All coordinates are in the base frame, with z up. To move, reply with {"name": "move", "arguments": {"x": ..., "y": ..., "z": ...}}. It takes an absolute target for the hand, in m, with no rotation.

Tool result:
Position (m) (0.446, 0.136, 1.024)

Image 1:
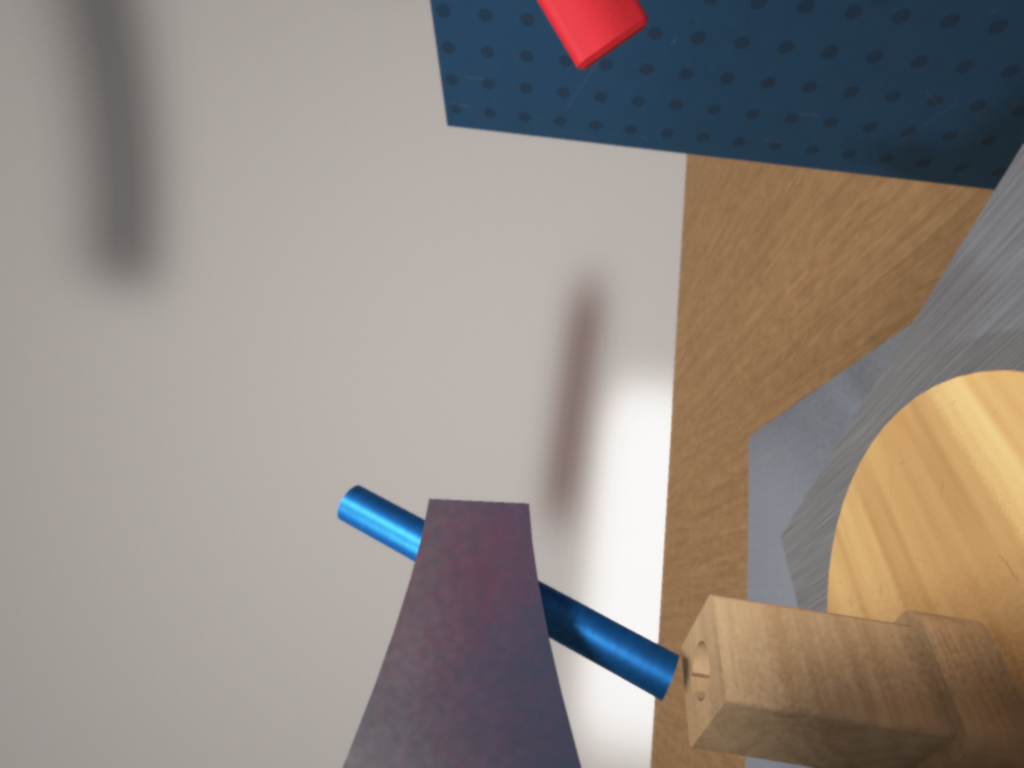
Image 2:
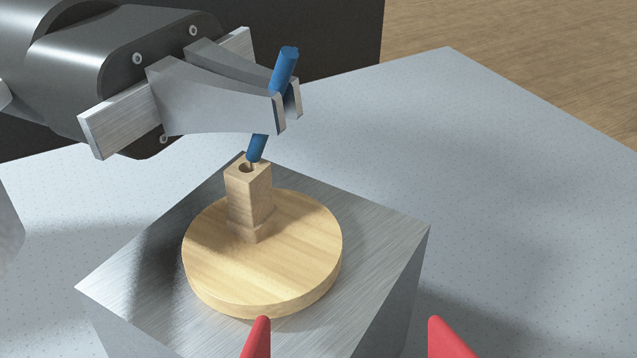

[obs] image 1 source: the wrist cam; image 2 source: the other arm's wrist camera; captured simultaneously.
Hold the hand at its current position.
{"name": "move", "arguments": {"x": 0.446, "y": 0.136, "z": 1.024}}
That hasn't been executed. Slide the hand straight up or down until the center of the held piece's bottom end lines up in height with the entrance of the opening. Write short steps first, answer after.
Now at (0.446, 0.136, 1.024)
Move by (0.000, 0.000, -0.003)
x: 0.446 + 0.000 = 0.446
y: 0.136 + 0.000 = 0.136
z: 1.024 - 0.003 = 1.021
=> {"name": "move", "arguments": {"x": 0.446, "y": 0.136, "z": 1.021}}
